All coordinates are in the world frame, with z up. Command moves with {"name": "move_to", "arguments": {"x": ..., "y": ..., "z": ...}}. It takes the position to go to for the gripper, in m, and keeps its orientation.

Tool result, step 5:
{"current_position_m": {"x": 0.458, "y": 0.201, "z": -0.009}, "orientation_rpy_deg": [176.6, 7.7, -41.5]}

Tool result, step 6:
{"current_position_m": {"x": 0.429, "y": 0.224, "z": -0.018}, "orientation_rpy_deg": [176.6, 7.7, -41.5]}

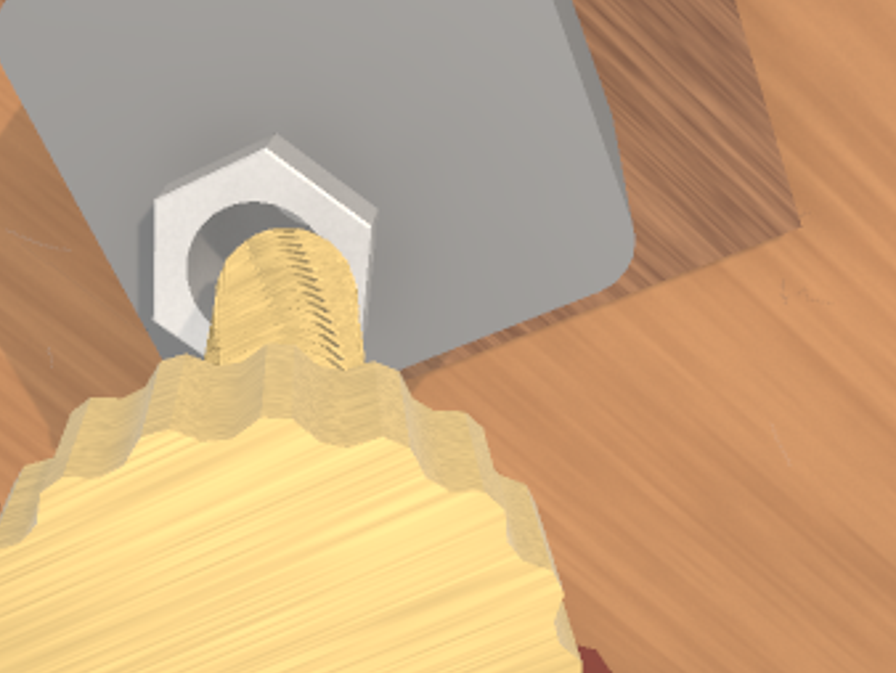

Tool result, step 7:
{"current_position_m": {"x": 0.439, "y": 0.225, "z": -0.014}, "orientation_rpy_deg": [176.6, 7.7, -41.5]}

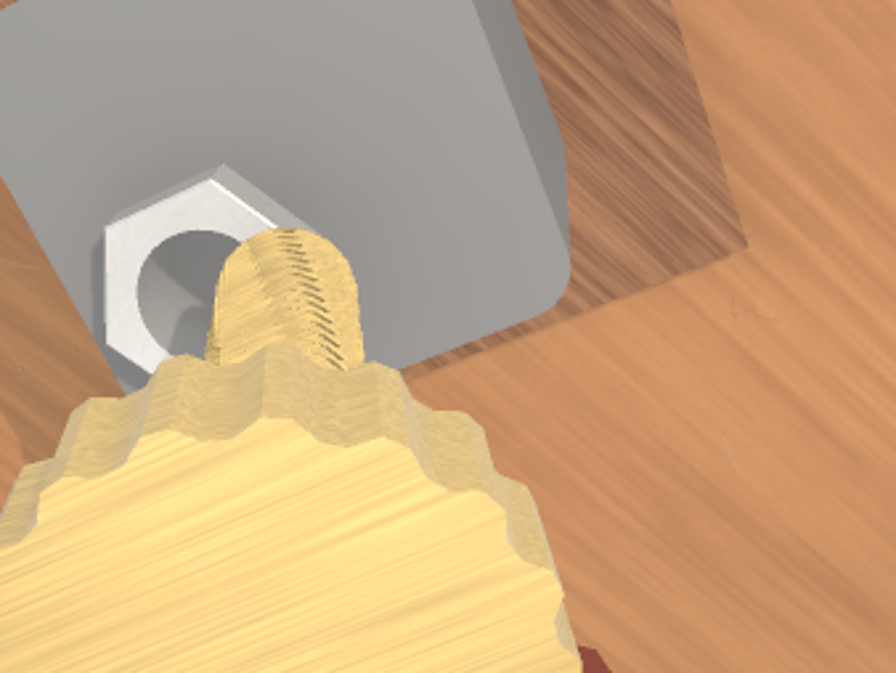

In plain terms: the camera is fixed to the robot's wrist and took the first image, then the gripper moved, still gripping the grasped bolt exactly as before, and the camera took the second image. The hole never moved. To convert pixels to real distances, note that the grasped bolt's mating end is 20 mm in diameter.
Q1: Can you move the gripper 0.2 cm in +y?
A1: {"name": "move_to", "arguments": {"x": 0.439, "y": 0.227, "z": -0.014}}
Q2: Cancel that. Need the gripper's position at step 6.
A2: {"x": 0.429, "y": 0.224, "z": -0.018}
